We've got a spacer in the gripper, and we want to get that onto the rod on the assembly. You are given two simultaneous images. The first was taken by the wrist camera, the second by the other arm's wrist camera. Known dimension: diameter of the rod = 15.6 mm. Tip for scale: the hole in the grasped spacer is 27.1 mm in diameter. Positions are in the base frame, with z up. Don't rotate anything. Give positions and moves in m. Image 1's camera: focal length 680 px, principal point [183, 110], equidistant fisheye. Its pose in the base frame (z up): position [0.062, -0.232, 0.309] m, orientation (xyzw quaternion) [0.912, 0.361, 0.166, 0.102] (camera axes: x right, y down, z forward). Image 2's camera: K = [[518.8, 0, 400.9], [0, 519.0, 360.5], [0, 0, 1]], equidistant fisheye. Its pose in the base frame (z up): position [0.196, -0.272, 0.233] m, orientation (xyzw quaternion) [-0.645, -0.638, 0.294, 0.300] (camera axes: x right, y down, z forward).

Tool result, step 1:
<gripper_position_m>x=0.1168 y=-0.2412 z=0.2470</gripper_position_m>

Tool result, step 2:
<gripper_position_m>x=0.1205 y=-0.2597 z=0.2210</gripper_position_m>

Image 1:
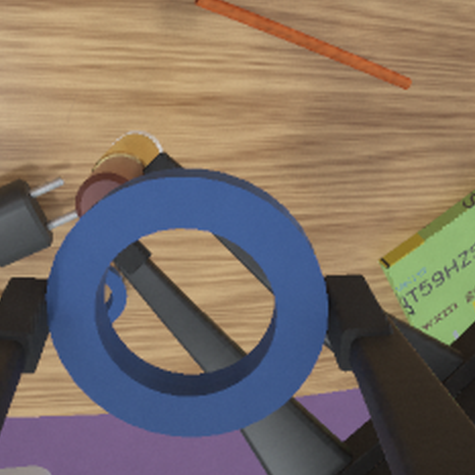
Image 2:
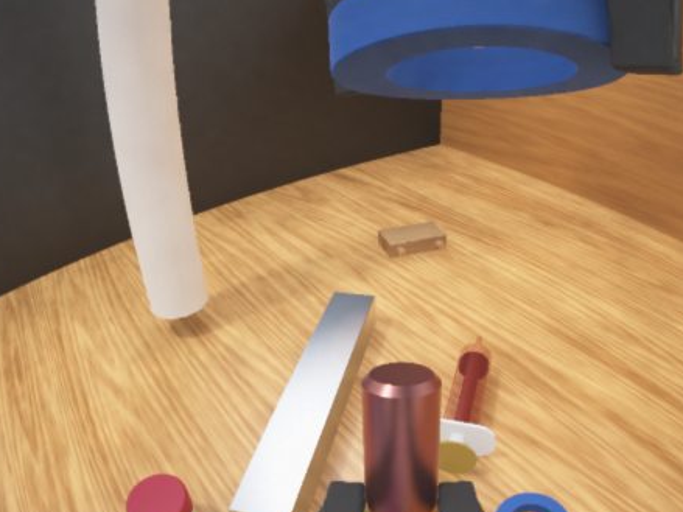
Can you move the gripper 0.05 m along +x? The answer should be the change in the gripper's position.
x=0.0500 y=0.0000 z=0.0000

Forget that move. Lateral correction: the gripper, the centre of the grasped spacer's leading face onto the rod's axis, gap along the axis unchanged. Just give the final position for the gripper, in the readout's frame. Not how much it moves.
x=0.1049 y=-0.2708 z=0.2153
